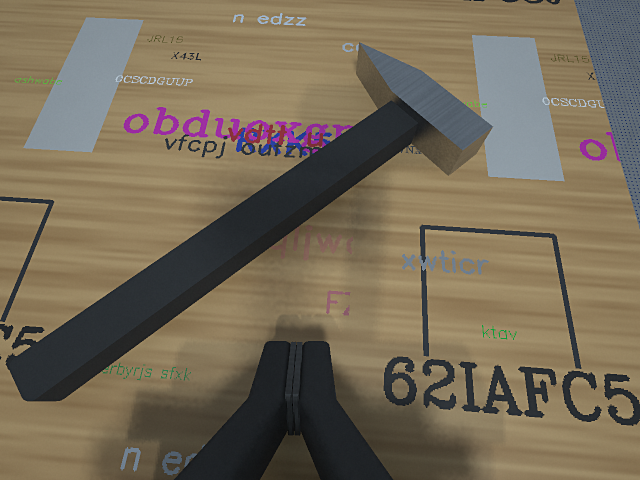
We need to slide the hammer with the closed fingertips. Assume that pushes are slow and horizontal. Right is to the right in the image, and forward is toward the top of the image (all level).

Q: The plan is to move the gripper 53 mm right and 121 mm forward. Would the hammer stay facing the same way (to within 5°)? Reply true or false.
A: false
